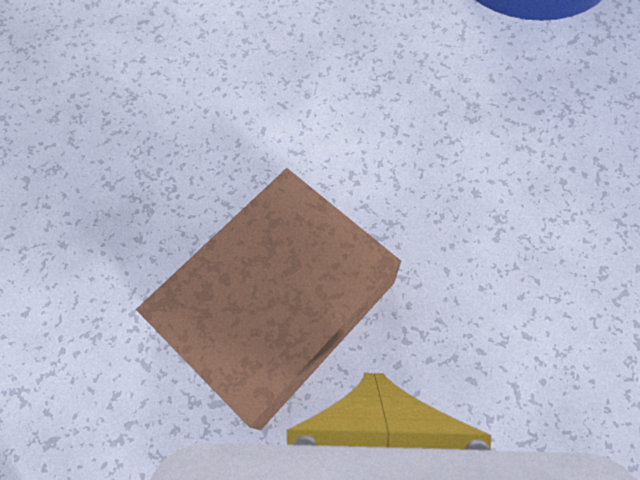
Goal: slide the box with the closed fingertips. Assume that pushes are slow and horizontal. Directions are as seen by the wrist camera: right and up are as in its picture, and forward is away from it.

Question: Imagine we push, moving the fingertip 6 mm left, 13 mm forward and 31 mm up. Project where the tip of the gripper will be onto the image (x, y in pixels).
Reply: (350, 278)

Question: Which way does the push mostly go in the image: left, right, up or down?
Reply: up

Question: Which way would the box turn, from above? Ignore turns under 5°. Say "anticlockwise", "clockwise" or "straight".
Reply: anticlockwise

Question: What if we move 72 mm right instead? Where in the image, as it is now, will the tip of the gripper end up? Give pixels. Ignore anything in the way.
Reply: (608, 382)

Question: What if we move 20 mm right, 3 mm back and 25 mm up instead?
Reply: (439, 300)

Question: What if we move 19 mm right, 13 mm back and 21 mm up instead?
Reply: (445, 319)

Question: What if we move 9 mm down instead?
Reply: (373, 410)
